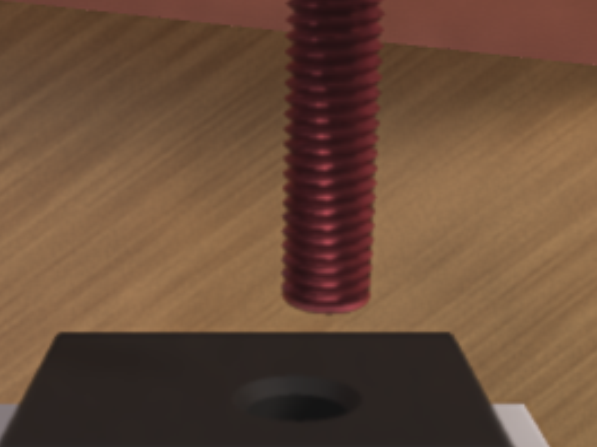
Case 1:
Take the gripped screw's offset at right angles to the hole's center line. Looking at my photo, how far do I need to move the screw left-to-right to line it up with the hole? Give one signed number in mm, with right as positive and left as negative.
-2.4 mm
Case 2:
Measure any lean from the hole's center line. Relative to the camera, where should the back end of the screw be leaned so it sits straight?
Away from the camera
